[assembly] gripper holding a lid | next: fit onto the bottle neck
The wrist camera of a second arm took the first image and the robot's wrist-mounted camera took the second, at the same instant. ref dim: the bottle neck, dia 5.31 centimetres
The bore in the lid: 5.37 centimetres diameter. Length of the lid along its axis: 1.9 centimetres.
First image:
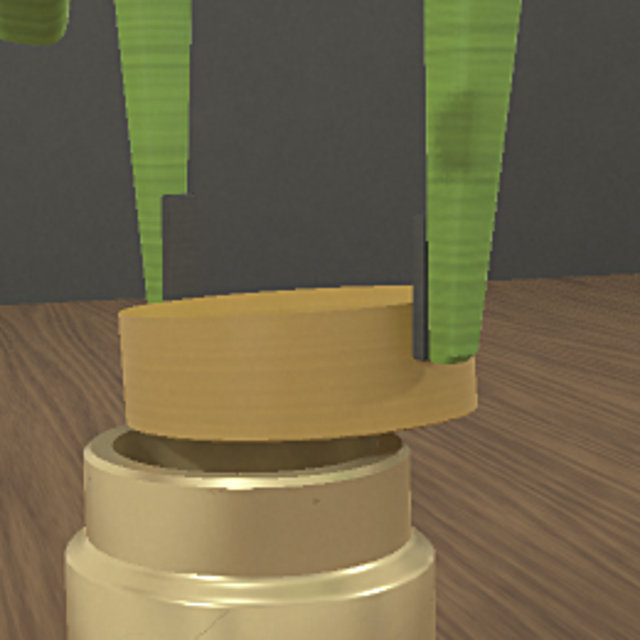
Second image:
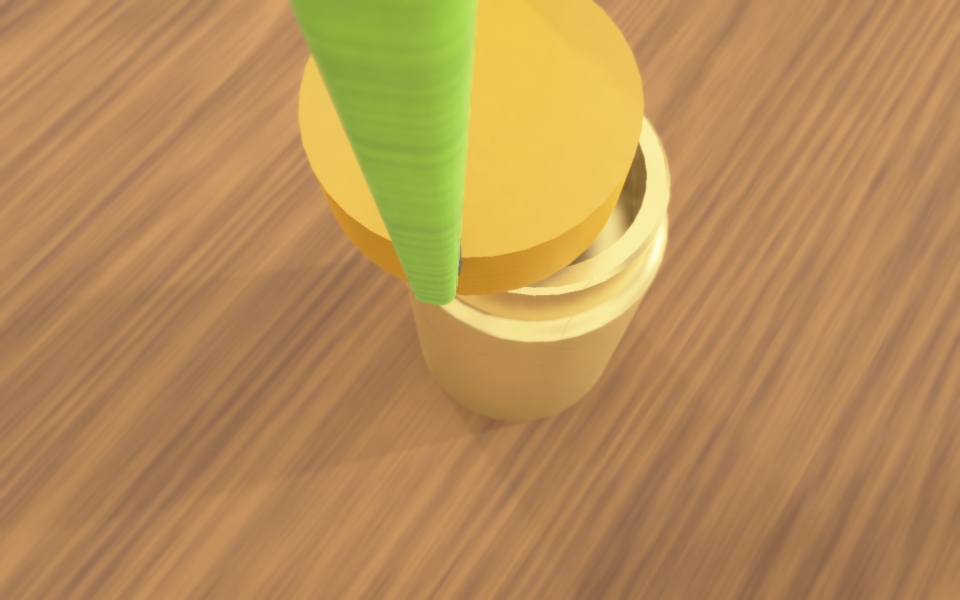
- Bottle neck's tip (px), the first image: [244, 441]
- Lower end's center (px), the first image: [298, 412]
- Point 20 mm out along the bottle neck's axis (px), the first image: [240, 320]
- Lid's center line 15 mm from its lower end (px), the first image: [292, 324]
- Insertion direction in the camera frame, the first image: [0.03, 1.00, 0.08]
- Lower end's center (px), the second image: [473, 153]
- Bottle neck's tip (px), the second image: [536, 169]
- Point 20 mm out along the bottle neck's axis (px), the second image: [545, 106]
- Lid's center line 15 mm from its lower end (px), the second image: [471, 110]
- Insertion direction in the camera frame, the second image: [0.00, 0.38, 0.93]
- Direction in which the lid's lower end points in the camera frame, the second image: [0.01, 0.31, 0.95]
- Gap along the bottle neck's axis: 3 mm
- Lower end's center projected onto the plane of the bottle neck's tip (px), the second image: [473, 162]
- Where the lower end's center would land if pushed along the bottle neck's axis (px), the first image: [299, 430]
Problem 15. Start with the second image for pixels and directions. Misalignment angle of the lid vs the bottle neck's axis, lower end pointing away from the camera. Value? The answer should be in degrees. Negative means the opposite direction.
4.0
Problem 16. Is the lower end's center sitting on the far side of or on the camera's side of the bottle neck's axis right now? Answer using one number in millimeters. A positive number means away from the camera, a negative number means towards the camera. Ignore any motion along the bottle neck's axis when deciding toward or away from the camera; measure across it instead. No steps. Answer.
1
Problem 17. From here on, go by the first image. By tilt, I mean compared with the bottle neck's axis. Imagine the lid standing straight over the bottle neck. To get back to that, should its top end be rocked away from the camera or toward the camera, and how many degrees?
Toward the camera, 3.0 degrees.
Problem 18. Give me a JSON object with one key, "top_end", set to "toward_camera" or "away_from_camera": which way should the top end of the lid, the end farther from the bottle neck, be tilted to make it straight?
{"top_end": "toward_camera"}
